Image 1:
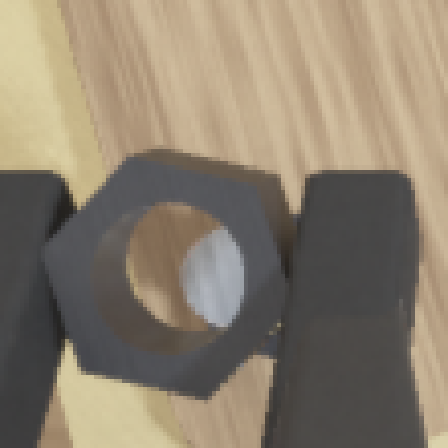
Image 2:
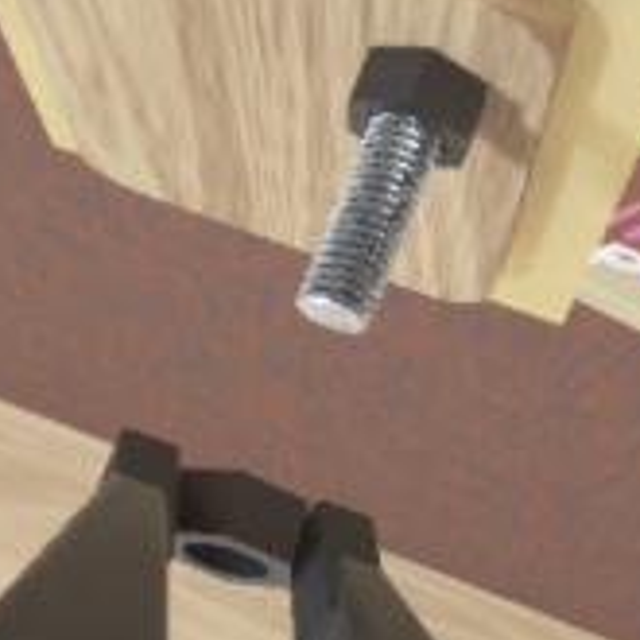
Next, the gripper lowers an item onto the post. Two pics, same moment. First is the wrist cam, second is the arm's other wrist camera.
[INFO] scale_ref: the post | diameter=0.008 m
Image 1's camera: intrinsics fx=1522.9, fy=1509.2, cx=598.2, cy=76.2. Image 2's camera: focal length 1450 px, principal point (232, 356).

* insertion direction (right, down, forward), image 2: [0.38, -0.89, 0.24]
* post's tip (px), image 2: (330, 316)
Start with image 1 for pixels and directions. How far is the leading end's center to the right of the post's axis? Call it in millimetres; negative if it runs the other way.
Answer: 1.1
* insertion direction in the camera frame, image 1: [-0.07, 0.16, 0.98]
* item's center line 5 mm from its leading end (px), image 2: (231, 543)
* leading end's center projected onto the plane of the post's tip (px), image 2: (320, 312)
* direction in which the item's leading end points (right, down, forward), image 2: [0.27, -0.87, 0.41]
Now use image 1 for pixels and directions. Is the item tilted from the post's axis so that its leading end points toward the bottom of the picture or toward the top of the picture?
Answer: up
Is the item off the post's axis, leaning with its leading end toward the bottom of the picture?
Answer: no
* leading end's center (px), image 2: (244, 495)
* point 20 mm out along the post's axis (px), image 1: (181, 265)
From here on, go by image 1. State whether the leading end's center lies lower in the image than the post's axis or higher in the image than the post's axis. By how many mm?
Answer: higher, 0.3 mm
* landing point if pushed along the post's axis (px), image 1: (249, 272)
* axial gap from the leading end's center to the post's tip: 20.1 mm
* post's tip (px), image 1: (234, 275)
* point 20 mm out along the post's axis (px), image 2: (255, 499)
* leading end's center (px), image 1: (198, 261)
